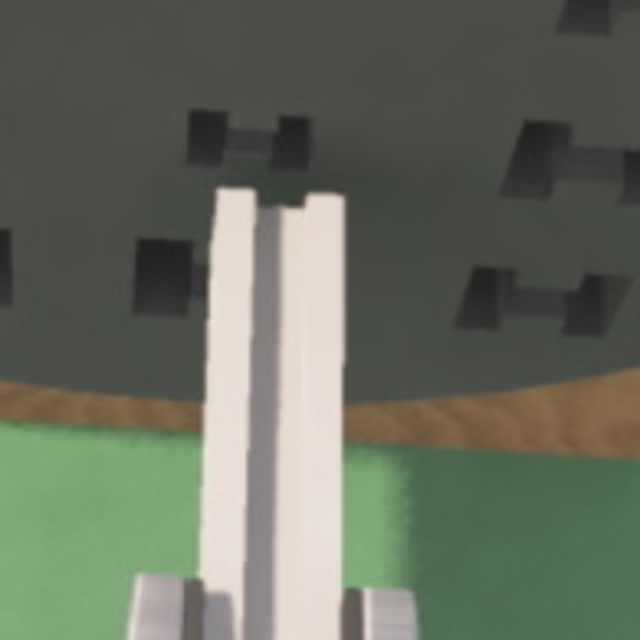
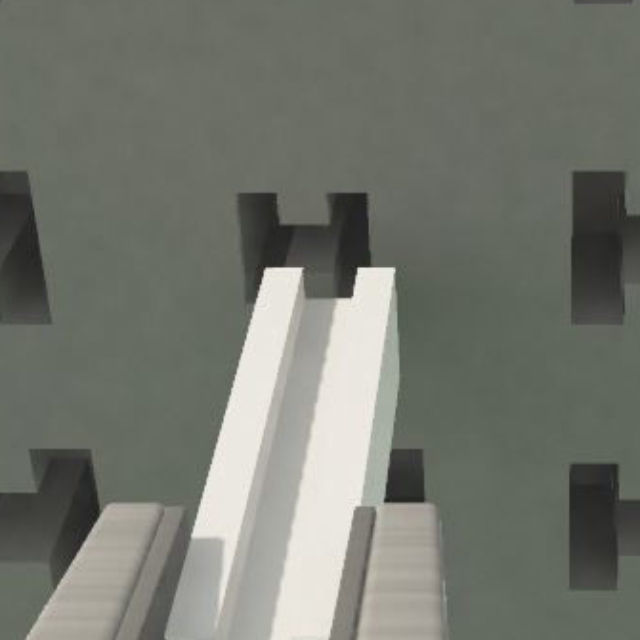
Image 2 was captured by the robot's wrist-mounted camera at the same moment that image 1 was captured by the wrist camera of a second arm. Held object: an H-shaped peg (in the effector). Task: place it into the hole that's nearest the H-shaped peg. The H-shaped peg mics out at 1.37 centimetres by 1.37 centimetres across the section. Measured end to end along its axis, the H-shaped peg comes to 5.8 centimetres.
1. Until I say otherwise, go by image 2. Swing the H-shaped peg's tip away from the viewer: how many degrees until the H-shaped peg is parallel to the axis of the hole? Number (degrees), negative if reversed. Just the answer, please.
-1

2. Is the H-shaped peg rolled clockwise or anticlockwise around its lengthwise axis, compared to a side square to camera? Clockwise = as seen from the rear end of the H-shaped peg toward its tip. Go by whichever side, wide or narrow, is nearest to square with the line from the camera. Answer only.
Anticlockwise

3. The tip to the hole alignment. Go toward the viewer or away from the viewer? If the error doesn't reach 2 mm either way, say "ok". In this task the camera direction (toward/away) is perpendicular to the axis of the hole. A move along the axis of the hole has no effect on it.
Toward

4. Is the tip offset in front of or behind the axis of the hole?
Behind
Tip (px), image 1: (276, 218)
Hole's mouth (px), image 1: (250, 143)
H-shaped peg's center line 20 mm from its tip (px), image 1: (272, 384)
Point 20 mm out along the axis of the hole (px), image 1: (243, 308)
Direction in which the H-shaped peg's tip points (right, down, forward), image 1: [0.05, -0.82, 0.57]
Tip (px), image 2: (334, 321)
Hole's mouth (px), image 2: (305, 249)
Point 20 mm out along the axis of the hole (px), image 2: (281, 351)
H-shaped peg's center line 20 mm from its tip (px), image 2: (313, 428)
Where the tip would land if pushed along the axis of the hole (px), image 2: (340, 288)
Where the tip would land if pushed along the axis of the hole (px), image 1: (278, 164)
